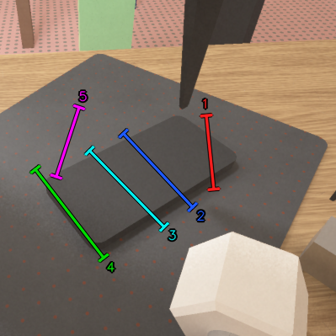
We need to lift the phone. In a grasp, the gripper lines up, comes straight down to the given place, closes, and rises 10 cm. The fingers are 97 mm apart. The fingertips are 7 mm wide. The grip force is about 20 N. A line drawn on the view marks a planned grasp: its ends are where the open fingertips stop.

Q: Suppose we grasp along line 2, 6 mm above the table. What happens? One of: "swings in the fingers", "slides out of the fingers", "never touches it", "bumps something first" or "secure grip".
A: secure grip
